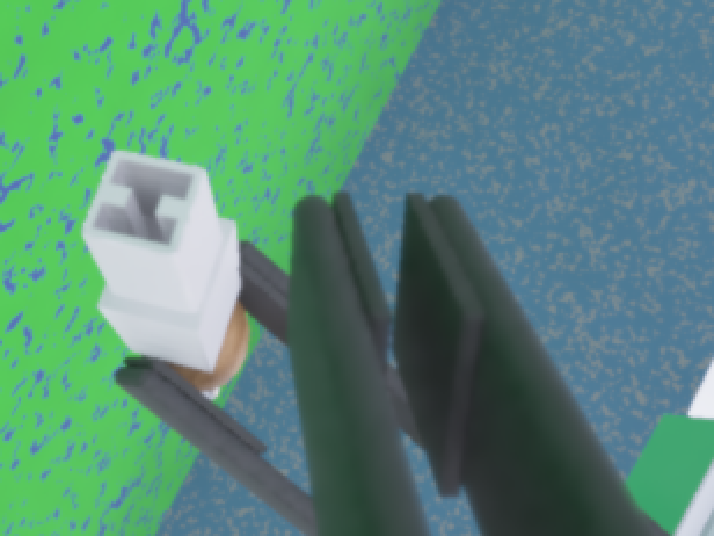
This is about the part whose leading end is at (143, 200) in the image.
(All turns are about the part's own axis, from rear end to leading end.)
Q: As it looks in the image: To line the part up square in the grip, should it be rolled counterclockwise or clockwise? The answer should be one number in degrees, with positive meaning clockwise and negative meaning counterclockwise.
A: 18

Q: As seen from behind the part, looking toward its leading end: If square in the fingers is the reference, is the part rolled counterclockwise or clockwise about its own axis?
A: clockwise

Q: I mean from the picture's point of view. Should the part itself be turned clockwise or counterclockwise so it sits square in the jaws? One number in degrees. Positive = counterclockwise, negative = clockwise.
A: -18
